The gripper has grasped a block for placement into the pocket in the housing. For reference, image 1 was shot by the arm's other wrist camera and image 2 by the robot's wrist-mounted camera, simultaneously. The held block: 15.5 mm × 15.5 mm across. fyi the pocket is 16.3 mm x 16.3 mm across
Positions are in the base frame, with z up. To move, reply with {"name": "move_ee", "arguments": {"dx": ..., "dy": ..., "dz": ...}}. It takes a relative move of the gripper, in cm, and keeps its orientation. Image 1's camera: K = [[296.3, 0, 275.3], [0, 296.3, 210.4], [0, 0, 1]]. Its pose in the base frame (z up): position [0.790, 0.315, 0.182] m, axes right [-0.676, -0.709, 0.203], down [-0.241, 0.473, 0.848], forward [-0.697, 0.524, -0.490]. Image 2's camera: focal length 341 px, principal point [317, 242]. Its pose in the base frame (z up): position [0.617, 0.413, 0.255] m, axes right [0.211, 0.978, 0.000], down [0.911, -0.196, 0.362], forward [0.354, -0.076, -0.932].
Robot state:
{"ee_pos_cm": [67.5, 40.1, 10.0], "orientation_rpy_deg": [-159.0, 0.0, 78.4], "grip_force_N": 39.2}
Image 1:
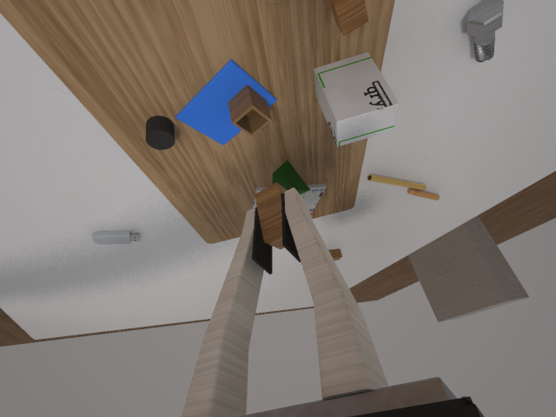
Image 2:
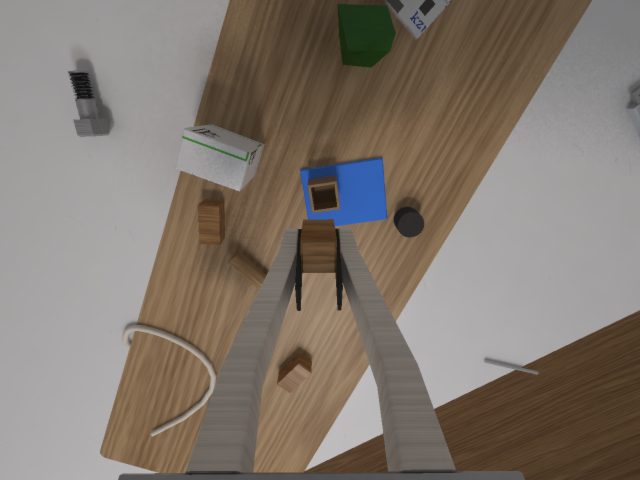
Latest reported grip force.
39.2 N
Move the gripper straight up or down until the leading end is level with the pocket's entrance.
{"name": "move_ee", "arguments": {"dx": 0.0, "dy": 0.0, "dz": -6.4}}
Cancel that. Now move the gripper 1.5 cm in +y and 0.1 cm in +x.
{"name": "move_ee", "arguments": {"dx": 0.1, "dy": 1.5, "dz": 0.0}}
